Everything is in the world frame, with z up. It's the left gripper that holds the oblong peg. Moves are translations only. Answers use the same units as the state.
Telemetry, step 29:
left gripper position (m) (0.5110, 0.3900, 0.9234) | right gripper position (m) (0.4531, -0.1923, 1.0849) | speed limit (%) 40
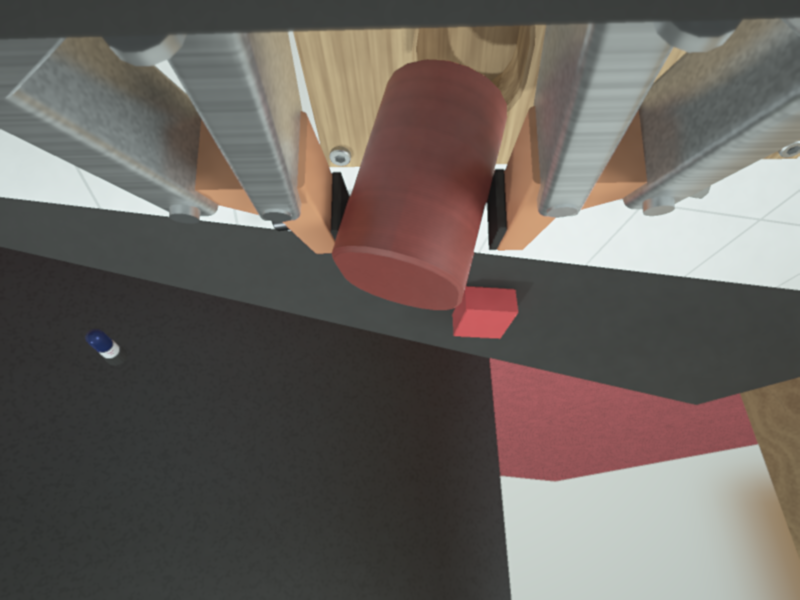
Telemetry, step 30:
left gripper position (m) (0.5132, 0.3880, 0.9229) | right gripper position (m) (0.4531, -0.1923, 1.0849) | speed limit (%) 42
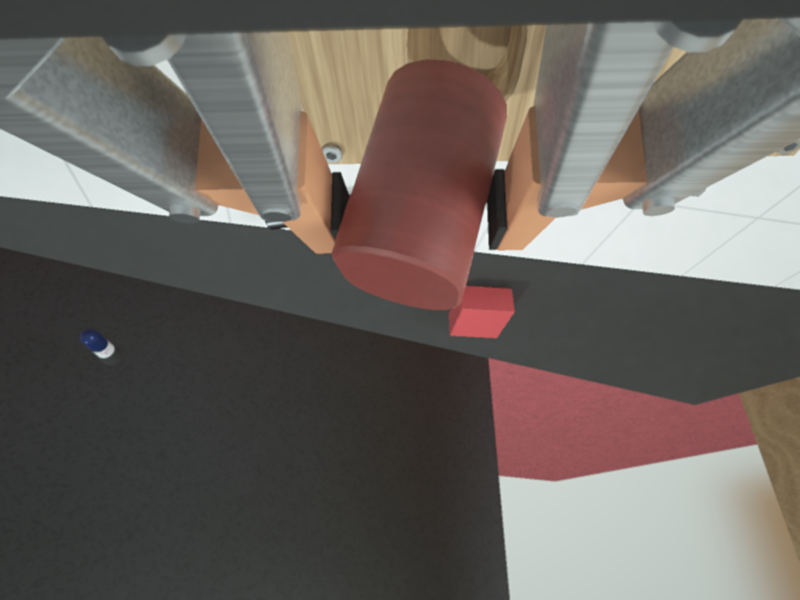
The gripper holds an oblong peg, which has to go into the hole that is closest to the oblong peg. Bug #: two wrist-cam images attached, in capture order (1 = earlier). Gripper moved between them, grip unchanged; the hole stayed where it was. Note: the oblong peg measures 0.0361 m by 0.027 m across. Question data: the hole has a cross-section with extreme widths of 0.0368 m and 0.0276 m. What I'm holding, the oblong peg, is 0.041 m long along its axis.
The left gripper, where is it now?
(0.5132, 0.3880, 0.9229)
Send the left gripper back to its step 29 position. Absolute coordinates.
(0.5110, 0.3900, 0.9234)
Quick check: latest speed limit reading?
42%
